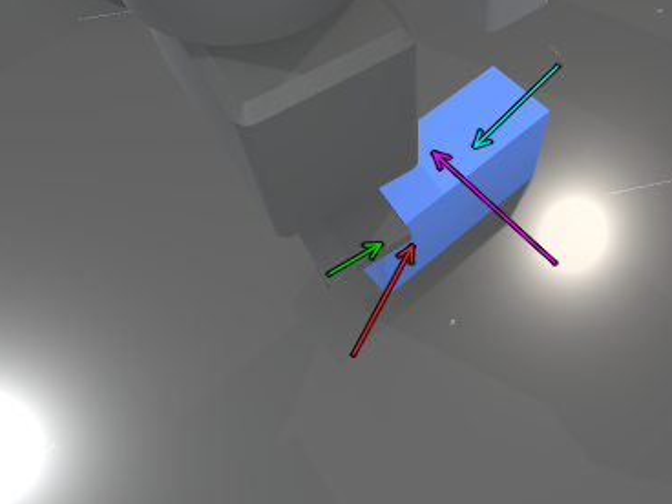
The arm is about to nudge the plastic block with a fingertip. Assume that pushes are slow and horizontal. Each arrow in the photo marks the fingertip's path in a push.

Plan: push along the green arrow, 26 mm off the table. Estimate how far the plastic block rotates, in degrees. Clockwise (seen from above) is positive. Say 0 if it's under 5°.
0
